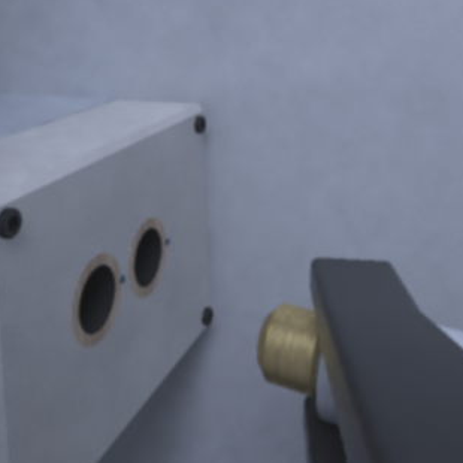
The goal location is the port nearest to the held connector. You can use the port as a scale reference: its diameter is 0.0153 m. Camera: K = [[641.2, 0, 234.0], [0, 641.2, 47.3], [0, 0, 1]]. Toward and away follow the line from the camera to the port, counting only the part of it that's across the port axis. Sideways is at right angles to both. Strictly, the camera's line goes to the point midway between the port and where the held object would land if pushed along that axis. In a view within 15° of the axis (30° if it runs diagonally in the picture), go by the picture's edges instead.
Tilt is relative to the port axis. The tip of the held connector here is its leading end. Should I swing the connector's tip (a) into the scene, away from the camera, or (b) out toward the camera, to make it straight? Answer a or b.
b

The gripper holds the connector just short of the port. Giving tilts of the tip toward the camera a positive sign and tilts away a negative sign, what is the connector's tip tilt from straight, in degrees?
-3°

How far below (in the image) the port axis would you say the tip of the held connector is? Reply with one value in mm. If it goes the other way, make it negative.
+1.9

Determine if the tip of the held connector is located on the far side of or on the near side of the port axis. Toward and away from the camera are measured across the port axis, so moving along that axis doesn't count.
Near side

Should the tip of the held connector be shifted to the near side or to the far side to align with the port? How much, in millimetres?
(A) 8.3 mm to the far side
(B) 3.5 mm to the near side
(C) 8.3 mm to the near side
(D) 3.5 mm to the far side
D

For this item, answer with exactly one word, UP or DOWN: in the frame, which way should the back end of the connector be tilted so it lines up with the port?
UP

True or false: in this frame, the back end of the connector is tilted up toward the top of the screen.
False

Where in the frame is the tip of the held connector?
[267, 338]

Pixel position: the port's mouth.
[97, 299]

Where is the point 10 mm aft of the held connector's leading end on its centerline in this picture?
[314, 352]

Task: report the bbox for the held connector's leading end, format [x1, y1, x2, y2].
[256, 311, 277, 367]

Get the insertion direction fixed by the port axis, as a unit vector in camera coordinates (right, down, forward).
[-0.93, -0.01, 0.36]

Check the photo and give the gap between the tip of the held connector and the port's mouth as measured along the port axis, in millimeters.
42.5 mm

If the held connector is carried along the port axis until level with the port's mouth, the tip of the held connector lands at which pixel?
[87, 306]

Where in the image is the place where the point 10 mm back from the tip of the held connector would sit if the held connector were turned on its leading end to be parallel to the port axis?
[316, 347]
